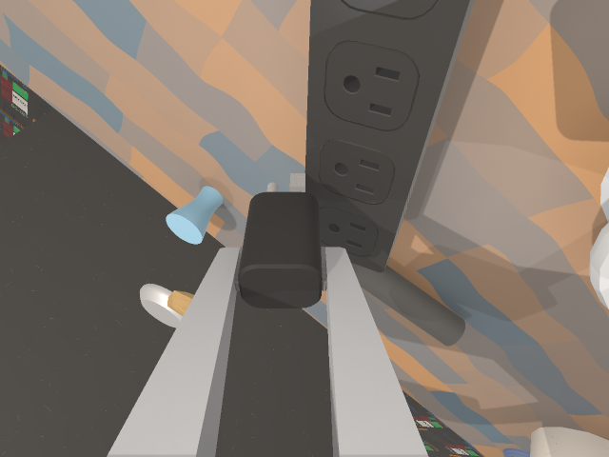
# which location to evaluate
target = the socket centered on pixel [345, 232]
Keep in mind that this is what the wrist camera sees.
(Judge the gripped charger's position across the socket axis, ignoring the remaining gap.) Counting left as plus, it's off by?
34 mm
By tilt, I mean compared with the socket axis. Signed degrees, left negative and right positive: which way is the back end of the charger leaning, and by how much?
+20°
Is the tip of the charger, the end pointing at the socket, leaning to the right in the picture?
No
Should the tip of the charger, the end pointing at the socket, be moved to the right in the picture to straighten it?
Yes
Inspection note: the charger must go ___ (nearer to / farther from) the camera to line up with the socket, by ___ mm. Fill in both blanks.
Farther from, 12 mm
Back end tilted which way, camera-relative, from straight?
Toward the camera.
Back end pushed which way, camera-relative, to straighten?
Away from the camera.
